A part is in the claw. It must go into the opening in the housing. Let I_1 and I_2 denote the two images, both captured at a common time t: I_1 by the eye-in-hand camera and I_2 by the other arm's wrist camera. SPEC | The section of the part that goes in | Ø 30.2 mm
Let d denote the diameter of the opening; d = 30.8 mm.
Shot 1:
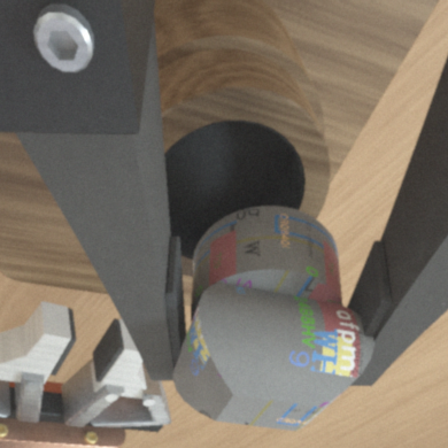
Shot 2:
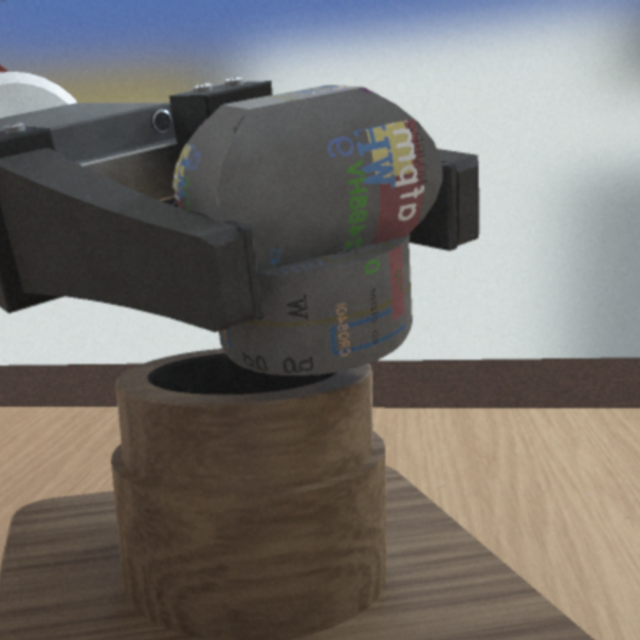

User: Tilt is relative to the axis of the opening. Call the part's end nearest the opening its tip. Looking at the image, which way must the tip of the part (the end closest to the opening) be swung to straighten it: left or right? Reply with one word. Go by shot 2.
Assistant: left
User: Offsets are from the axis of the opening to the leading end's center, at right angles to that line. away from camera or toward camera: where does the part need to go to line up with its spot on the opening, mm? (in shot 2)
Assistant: away from camera, 5 mm
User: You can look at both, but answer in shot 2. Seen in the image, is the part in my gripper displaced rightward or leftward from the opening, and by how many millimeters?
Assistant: Rightward, 12 mm
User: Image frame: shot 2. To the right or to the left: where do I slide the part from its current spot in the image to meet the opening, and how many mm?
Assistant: To the left, 12 mm
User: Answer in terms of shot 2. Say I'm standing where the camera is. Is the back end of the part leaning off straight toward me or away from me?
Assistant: Toward
